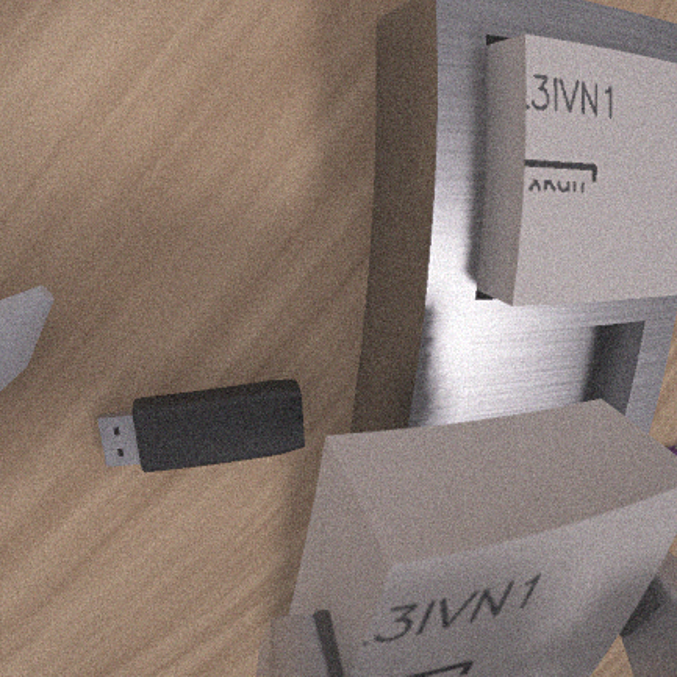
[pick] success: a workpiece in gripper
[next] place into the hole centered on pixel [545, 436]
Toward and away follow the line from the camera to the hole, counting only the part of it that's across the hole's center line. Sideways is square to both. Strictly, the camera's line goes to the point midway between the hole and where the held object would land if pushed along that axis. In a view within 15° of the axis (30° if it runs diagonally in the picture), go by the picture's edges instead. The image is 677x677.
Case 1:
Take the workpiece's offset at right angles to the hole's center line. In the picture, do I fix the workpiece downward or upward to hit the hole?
Fix it upward in the picture.

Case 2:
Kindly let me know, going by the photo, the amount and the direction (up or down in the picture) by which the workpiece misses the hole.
Down, 28 mm

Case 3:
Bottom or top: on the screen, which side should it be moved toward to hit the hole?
top

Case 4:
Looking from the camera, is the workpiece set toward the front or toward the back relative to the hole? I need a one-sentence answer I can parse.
It is set toward the front.

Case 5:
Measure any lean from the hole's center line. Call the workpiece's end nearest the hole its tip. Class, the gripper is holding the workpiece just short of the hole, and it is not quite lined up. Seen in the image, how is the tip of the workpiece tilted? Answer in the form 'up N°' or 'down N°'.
up 2.1°

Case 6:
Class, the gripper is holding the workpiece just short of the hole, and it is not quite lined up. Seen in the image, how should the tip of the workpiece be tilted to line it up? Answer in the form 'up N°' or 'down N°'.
down 2.1°

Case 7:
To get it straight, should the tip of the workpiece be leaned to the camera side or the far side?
Lean it 5.3° to the far side.

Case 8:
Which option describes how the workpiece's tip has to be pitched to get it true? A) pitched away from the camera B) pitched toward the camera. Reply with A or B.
A
